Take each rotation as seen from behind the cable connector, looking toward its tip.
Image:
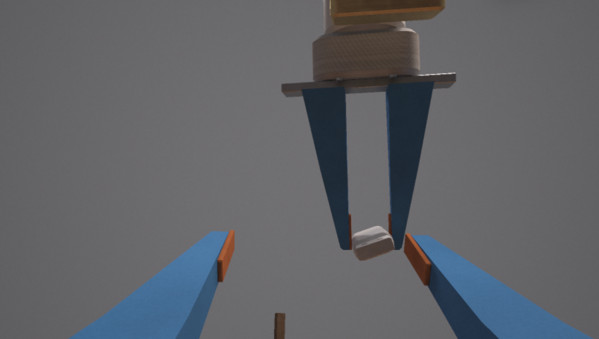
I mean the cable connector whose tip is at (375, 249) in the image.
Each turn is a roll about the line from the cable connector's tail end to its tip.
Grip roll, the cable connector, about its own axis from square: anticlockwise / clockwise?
Clockwise
